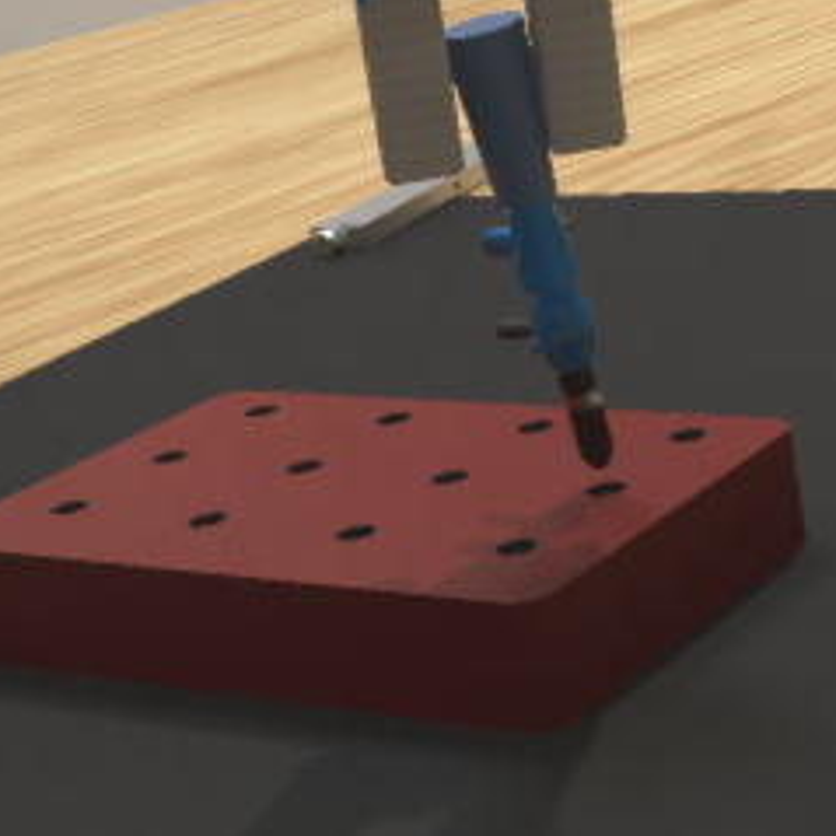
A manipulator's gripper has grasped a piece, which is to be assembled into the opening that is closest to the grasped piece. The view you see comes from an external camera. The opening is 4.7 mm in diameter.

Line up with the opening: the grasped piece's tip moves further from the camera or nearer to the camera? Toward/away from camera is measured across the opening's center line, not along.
Nearer
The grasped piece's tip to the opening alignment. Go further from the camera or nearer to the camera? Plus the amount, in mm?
2.1 mm nearer
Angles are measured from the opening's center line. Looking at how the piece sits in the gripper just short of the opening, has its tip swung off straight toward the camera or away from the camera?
Its tip has swung 3° away from the camera.
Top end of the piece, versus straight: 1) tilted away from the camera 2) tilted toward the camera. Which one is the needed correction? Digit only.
1
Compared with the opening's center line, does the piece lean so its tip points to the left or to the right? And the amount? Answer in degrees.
6° right
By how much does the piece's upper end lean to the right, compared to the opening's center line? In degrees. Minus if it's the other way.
-6
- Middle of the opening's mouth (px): [606, 488]
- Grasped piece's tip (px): [600, 465]
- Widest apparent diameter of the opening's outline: 38 px
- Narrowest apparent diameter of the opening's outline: 12 px
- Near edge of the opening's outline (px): [607, 494]
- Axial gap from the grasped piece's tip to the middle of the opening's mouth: 2.4 mm
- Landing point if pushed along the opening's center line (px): [603, 483]
